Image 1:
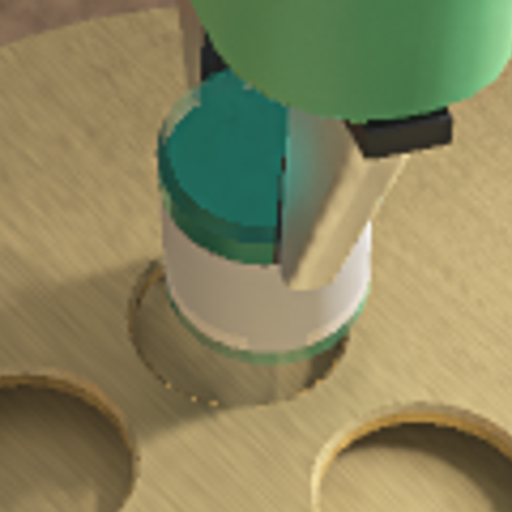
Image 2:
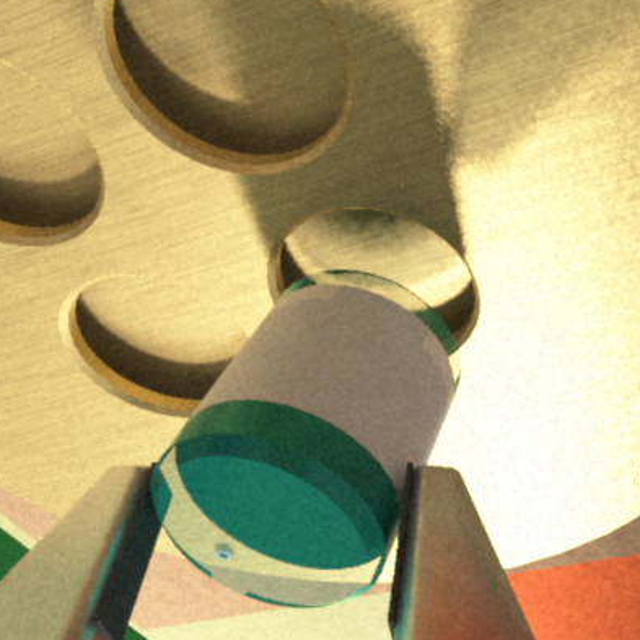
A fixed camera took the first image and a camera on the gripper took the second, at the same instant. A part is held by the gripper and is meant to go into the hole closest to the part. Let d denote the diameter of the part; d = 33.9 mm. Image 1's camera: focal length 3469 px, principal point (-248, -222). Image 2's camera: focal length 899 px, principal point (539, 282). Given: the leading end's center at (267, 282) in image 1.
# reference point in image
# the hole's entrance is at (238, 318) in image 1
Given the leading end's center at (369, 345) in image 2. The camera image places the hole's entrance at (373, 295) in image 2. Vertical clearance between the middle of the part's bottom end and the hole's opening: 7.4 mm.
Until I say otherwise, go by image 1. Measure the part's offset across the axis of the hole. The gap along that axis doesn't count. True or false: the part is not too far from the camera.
False

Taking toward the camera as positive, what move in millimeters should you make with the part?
2.1 mm

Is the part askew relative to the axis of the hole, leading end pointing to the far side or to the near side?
Far side

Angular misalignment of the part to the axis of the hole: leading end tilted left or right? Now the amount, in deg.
Right, 2°

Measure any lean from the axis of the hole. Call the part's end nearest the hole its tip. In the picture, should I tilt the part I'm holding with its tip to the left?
Yes

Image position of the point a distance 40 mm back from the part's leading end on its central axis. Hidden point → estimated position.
(263, 153)

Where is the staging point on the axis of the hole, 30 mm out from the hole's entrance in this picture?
(243, 202)

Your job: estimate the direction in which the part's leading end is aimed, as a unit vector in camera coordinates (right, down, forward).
[0.13, 0.63, 0.77]

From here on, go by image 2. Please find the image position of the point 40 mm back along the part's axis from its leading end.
(267, 525)

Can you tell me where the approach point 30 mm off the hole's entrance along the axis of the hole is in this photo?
(331, 426)

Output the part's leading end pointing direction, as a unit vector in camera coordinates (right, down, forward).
[0.20, -0.56, 0.81]

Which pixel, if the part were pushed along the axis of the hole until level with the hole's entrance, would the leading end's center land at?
(378, 316)

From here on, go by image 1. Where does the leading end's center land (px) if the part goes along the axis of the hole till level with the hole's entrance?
(265, 310)
